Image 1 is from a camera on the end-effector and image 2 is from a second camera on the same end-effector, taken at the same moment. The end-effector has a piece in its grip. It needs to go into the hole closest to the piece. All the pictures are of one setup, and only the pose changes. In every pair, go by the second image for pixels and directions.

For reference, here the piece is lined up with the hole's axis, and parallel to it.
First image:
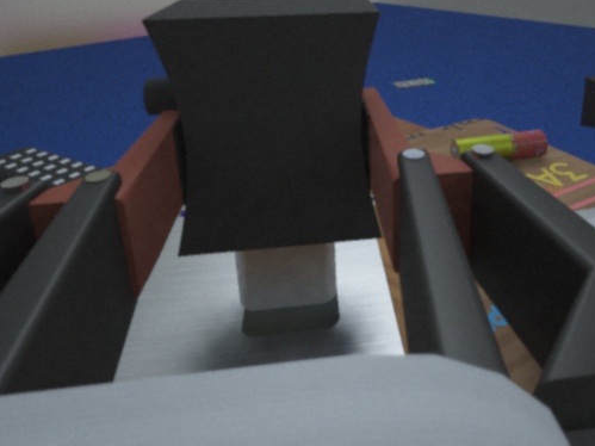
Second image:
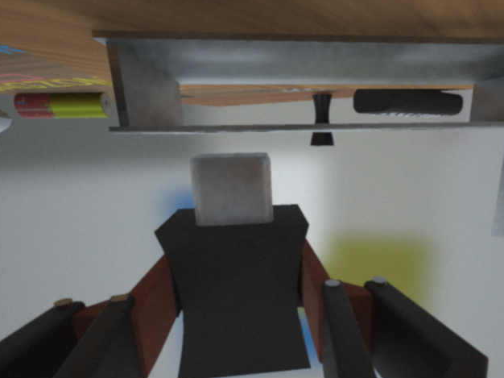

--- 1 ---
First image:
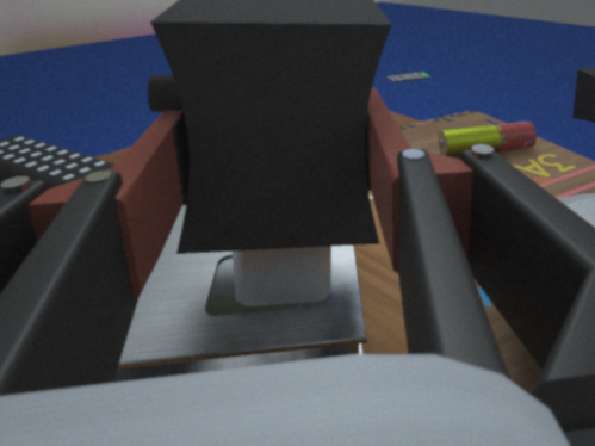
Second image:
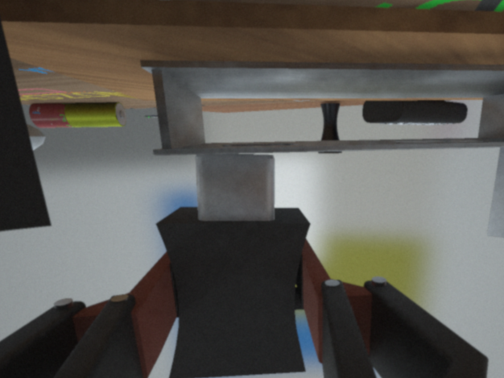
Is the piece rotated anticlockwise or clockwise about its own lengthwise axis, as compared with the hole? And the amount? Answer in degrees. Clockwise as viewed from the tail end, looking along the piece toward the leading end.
1° anticlockwise
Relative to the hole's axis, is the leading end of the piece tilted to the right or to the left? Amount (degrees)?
3° right
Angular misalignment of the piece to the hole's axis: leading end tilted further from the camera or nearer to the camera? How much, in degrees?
3° further
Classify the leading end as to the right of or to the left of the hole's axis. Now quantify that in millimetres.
9.0 mm left
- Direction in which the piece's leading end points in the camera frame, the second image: [0.03, -0.97, -0.24]
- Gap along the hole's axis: 1.5 mm

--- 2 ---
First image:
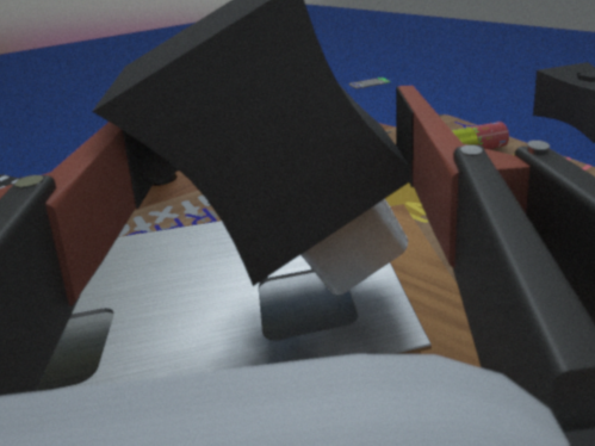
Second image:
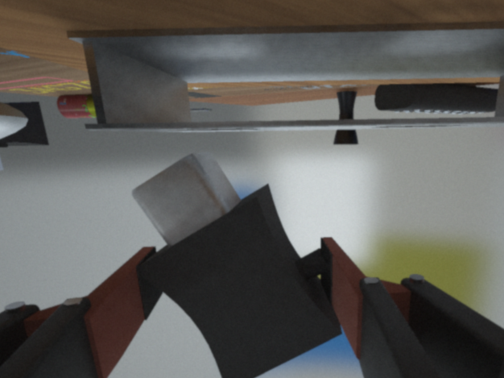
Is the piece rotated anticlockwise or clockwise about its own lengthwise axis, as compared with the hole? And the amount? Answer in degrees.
1° clockwise
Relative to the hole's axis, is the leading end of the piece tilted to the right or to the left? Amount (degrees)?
27° left
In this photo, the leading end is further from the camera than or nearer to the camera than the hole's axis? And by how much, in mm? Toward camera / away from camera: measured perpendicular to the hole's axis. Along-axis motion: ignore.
7.8 mm further
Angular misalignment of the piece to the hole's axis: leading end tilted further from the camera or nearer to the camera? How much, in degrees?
11° further
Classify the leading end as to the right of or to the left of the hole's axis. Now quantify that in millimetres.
19.6 mm left
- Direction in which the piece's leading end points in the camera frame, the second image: [-0.50, -0.83, -0.24]
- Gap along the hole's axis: 15.9 mm

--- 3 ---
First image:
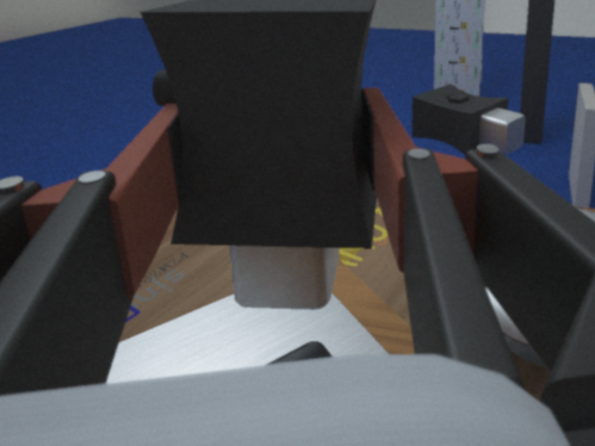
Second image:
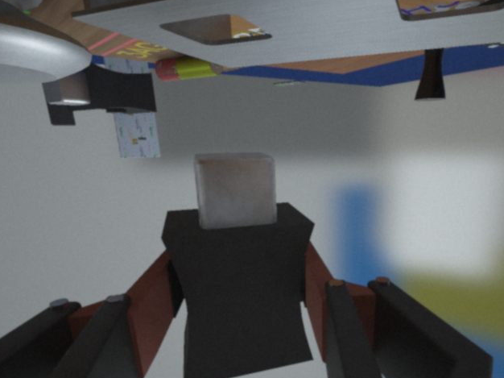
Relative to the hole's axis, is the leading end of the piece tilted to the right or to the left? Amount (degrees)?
0°
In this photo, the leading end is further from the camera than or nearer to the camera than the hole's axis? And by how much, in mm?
1.6 mm further
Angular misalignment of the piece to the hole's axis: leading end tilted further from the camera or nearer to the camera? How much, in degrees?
2° nearer
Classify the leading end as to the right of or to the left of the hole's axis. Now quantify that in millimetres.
1.1 mm right
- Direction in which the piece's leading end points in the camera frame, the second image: [0.00, -0.95, -0.32]
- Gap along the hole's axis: 43.9 mm
